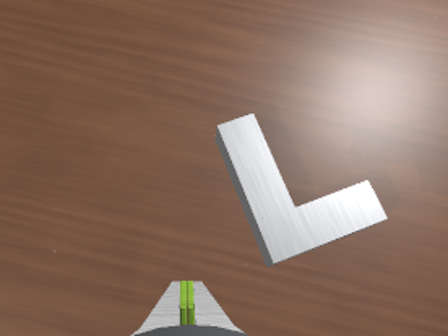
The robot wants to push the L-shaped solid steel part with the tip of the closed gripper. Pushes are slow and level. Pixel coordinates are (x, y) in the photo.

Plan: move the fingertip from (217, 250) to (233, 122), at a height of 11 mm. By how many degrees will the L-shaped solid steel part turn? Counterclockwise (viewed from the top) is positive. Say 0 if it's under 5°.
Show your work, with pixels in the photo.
In the photo, it goes mostly up.
The center of mass is at (286, 198).
The push's line passes left of the center of mass.
Pushing up, left of the center of mass, turns it clockwise.
Answer: -16
